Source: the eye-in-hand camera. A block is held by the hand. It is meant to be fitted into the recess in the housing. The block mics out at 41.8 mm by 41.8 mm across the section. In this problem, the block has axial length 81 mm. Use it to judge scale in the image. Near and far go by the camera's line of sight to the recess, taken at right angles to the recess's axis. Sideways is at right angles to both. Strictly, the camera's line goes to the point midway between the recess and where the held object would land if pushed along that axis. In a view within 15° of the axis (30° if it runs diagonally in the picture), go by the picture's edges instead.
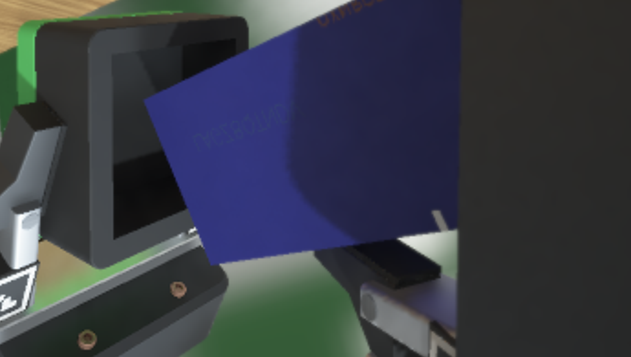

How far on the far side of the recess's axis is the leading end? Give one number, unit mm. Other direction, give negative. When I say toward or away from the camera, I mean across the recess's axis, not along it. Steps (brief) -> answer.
Leading end at (230, 149), recess at (180, 129)
Gap along the axis ≈ 9.6 mm
Pushed straight in, it lands at (204, 142)
Its miss has a component of 26.9 px farther from the camera
Scale that way ≈ 2.5 px/mm
Offset = 26.9 / 2.5 = 10.8 mm
=> 10.8
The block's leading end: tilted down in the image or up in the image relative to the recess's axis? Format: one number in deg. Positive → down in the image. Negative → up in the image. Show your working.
Leading end at (230, 149)
50 mm back along its center line: (388, 97)
If it were straight, that would be at (409, 198)
The difference has a component of 91.0 px up in the image
At about 4.81 px/mm, that's 91.0 / 4.81 = 18.9 mm
Its tail end leans asin(18.9 / 50) = 22° that way, so its leading end points down in the image
=> 22
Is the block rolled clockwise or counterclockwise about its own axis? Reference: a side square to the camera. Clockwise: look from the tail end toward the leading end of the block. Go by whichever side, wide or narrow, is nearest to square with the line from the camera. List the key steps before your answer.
Across its leading end, its midline runs from (199, 77) to (262, 224)
Square to the camera, that would run from (207, 75) to (255, 229)
So it's rolled about 8° counterclockwise
=> Counterclockwise
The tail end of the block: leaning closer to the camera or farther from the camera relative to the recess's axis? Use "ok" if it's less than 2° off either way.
Closer
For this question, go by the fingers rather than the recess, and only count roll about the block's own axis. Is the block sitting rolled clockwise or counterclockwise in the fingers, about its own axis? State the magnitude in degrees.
8° counterclockwise
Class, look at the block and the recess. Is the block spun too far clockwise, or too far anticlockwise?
anticlockwise
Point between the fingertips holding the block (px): (335, 93)
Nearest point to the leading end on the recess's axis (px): (206, 135)
